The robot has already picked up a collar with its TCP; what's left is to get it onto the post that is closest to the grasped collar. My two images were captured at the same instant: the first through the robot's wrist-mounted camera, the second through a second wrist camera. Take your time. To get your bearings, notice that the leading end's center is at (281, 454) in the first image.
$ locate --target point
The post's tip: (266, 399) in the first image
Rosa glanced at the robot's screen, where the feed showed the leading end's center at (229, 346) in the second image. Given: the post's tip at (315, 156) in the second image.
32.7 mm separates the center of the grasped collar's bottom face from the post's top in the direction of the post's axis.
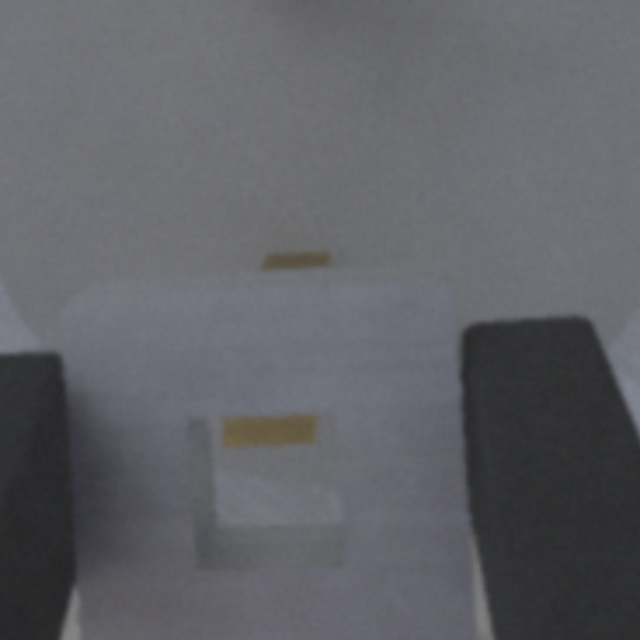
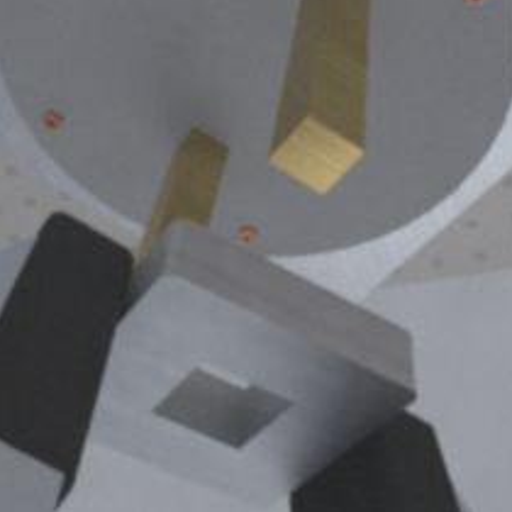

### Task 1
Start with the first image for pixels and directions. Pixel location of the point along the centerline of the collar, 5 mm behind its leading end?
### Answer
(271, 479)
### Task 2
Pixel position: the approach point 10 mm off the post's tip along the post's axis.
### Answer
(256, 431)
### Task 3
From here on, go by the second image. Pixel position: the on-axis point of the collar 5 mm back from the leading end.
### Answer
(224, 386)
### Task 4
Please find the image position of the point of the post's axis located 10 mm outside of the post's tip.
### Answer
(309, 202)
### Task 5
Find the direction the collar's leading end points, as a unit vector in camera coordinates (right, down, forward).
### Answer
[0.08, -0.57, 0.82]
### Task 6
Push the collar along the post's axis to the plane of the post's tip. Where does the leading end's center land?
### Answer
(266, 165)
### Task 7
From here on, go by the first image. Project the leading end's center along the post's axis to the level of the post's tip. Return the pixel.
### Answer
(305, 343)
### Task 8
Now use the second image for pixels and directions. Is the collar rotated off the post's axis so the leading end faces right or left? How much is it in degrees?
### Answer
3 degrees left
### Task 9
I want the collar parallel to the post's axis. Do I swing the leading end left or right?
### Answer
Right
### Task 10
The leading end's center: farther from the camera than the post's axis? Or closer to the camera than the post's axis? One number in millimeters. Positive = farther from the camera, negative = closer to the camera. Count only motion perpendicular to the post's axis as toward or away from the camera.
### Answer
+3
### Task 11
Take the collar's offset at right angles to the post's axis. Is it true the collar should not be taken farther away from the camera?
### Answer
Yes
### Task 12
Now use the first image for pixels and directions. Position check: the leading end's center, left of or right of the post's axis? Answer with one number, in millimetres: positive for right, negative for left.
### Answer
+3
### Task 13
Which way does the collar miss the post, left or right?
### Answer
right
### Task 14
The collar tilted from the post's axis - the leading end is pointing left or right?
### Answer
Right
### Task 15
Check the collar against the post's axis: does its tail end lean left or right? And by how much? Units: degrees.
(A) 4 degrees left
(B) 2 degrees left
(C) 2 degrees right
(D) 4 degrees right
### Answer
A
